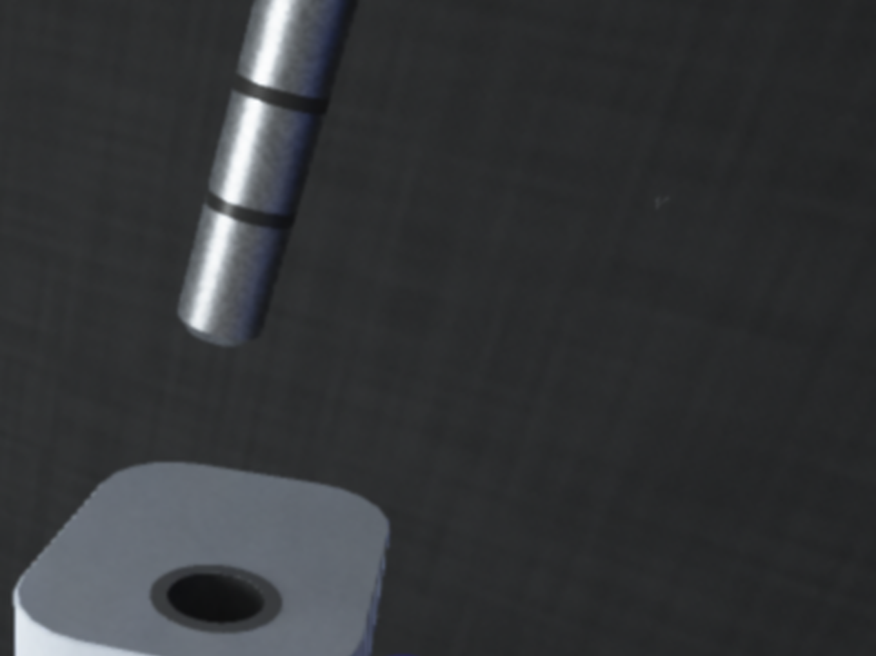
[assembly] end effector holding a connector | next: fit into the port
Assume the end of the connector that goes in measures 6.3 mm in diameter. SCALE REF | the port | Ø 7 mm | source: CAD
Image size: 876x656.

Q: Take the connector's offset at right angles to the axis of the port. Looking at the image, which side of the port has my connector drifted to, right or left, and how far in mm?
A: Left, 1.4 mm
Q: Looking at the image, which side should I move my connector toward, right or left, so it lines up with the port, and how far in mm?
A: Right, 1.4 mm
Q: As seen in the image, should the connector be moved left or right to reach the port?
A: Right
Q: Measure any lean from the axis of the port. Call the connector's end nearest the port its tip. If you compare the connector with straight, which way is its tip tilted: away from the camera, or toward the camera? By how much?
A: Away from the camera, 3 degrees
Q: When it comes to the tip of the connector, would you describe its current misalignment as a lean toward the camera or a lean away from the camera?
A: Away
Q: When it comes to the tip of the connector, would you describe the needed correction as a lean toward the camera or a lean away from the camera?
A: Toward
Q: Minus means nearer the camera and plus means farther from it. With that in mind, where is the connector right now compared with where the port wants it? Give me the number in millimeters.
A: +10.3 mm
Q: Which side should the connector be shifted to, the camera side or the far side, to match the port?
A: The camera side, 10.3 mm.
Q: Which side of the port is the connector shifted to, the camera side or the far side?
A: The far side, 10.3 mm.
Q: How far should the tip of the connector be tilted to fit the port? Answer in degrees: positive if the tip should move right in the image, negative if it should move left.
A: +11°
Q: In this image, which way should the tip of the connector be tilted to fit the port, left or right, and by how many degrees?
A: Right, 11 degrees
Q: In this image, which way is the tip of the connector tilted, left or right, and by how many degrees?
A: Left, 11 degrees
